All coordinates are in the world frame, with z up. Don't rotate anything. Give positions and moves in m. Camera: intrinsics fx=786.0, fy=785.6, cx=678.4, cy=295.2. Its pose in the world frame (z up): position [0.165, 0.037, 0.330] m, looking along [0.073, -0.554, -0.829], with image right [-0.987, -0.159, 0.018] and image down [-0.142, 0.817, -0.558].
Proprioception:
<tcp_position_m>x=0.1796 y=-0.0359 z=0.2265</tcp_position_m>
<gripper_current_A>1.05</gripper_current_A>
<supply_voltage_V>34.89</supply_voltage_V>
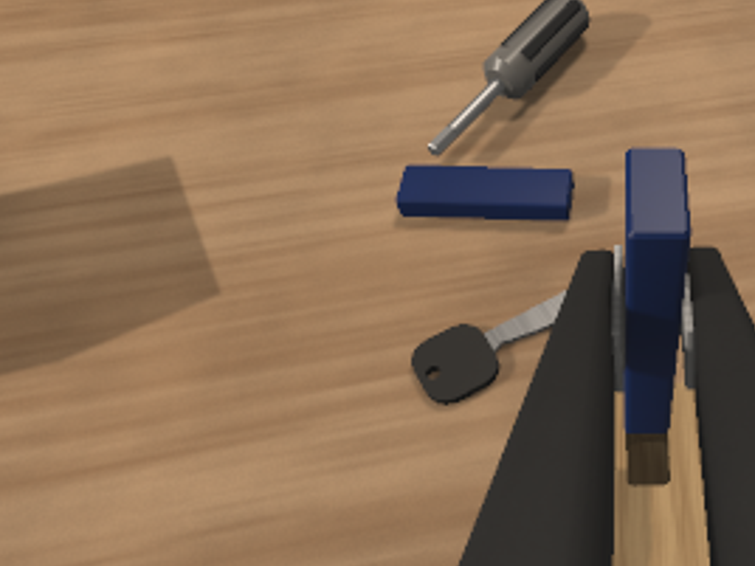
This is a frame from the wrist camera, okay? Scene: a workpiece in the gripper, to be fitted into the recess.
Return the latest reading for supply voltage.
34.89 V
